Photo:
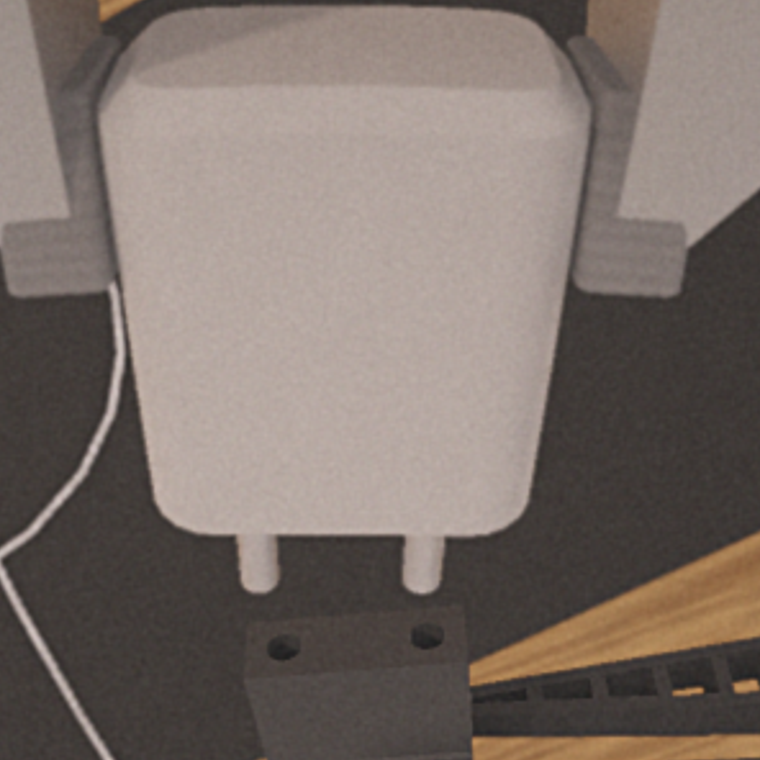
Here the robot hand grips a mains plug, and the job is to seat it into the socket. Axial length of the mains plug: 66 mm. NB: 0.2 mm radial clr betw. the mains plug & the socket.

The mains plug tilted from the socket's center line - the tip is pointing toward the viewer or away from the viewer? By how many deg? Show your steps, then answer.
If it were straight, the mains plug would be seen about 47° from end-on
It's seen about 41° from end-on
Its back end leans 47 - 41 = 6° toward the viewer, so its tip points away from the viewer
Final answer: Away, 6°
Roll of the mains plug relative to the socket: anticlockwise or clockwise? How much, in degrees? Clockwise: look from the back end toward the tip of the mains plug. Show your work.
Across its tip, its midline runs from [242, 580] to [438, 581]
Matched to the socket, that would run from [242, 581] to [438, 581]
So it's rolled about 0°
Final answer: 0°
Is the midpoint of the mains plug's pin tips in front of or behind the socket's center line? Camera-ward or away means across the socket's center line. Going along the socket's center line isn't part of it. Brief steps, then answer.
Tip at [340, 581], socket at [355, 641]
Gap along the axis ≈ 16.2 mm
Pushed straight in, it lands at [355, 671]
Its miss has a component of 30.1 px toward the viewer
Scale that way ≈ 5.62 px/mm
Offset = 30.1 / 5.62 = 5.4 mm
Final answer: In front
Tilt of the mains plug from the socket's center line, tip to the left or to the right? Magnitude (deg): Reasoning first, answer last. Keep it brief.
Tip at [340, 581]
50 mm back along its center line: [343, 205]
If it were straight, that would be at [274, 186]
The difference has a component of 64.0 px to the right
At about 11.36 px/mm, that's 64.0 / 11.36 = 5.6 mm
Its back end leans asin(5.6 / 50) = 6° that way, so its tip points to the left
Final answer: Left, 6°
